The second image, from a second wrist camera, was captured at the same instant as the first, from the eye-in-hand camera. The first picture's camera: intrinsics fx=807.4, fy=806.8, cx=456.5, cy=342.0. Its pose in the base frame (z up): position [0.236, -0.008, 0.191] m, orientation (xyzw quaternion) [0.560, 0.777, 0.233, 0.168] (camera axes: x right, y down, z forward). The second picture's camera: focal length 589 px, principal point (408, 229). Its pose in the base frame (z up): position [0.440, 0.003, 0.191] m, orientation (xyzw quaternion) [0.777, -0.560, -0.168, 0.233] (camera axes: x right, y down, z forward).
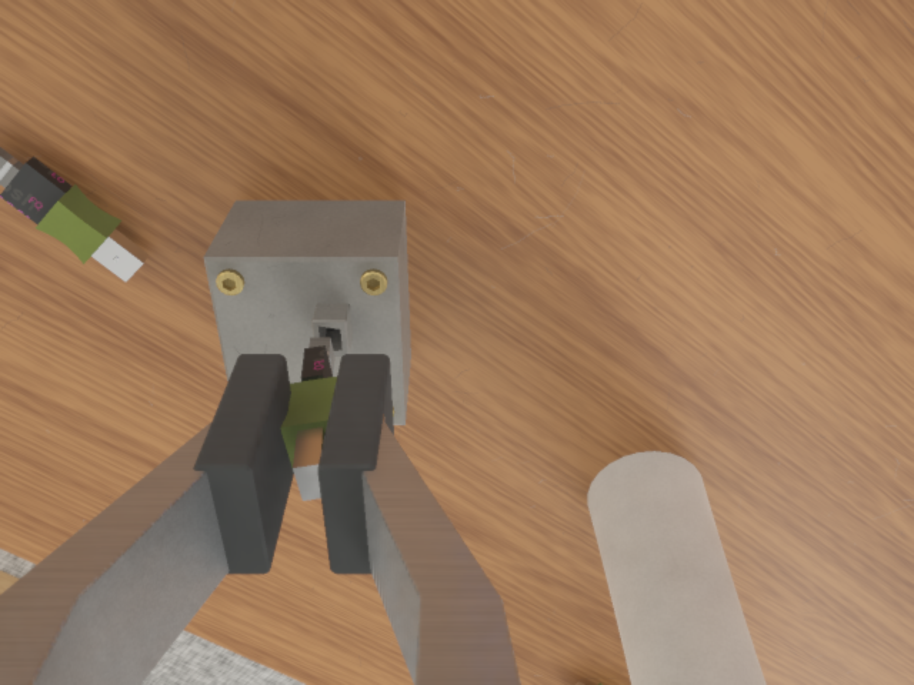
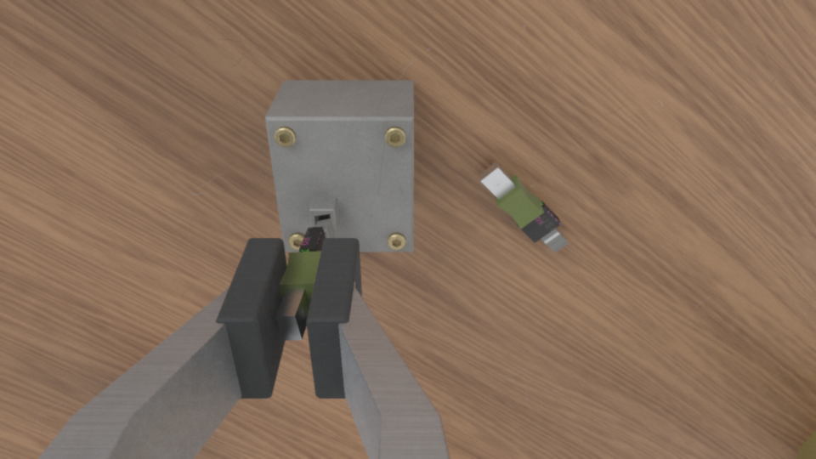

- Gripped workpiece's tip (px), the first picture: (323, 347)
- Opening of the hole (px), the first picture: (330, 339)
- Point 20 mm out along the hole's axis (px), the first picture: (317, 393)
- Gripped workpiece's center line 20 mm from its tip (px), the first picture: (318, 401)
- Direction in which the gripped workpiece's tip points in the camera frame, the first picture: [-0.09, -0.54, 0.84]
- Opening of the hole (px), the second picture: (323, 223)
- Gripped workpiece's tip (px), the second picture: (326, 227)
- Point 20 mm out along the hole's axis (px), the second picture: (314, 262)
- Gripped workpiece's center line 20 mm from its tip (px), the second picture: (311, 267)
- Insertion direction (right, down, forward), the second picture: [0.00, -0.55, 0.83]
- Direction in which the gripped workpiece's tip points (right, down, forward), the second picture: [0.09, -0.56, 0.83]
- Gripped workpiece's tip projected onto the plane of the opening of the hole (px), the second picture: (327, 222)
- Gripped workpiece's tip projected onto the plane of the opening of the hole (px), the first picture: (324, 341)
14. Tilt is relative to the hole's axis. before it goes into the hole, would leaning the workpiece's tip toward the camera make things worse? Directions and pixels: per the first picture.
no
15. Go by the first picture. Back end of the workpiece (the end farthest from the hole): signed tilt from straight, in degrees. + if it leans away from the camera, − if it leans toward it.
-2°
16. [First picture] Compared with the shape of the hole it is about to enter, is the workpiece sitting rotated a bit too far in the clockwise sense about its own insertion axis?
No
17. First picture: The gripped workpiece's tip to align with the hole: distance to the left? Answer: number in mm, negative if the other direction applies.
-1.2
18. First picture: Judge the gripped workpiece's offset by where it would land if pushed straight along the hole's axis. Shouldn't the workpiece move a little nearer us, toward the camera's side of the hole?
Yes
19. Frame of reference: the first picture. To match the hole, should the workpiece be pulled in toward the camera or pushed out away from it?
Pulled in
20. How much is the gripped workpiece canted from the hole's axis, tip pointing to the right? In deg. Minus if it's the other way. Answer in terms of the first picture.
-5
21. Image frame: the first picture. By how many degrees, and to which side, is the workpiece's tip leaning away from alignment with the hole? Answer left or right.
5 degrees, left
